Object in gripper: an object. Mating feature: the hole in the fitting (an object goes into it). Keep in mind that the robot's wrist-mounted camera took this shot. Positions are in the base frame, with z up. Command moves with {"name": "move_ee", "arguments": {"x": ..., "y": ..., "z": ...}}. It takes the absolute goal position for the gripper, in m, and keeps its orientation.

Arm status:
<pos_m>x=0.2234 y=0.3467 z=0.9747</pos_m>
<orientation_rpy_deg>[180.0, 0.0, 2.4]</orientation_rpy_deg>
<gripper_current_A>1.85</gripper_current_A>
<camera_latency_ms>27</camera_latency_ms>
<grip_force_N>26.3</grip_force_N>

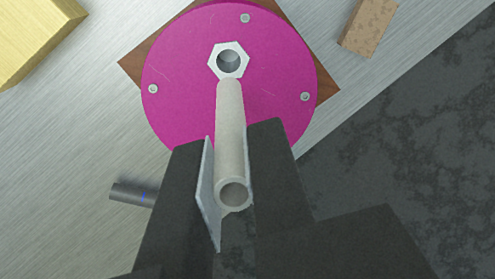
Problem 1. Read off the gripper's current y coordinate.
0.3467 m

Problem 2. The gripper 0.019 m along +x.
{"name": "move_ee", "arguments": {"x": 0.2424, "y": 0.3467, "z": 0.9747}}
